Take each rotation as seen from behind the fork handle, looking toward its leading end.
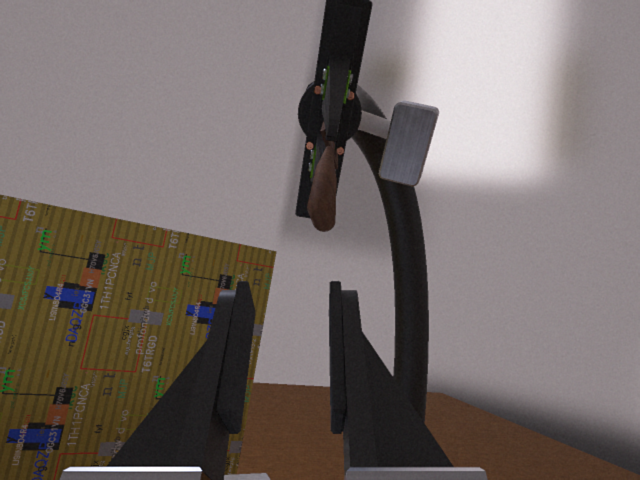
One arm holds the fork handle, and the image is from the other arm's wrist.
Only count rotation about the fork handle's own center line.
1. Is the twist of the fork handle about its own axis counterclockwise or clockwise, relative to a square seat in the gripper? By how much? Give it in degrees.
29° clockwise
